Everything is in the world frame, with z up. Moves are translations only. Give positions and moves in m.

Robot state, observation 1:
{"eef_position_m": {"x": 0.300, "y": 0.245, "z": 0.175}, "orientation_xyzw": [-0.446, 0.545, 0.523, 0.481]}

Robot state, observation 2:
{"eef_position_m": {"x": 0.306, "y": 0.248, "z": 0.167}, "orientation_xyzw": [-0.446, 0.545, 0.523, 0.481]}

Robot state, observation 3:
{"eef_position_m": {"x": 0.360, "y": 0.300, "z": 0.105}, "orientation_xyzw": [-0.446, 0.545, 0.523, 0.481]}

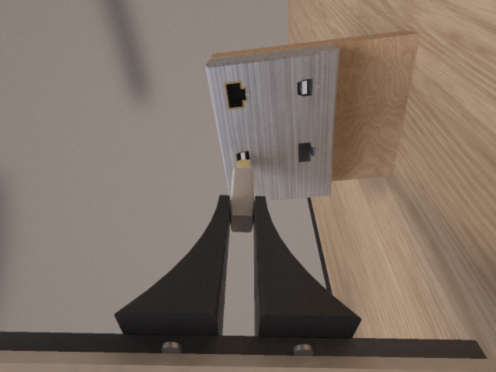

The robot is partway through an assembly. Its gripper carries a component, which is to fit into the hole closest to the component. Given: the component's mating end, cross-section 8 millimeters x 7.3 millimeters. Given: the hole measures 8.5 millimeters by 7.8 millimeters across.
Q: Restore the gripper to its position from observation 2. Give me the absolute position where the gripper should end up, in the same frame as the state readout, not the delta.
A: {"x": 0.306, "y": 0.248, "z": 0.167}
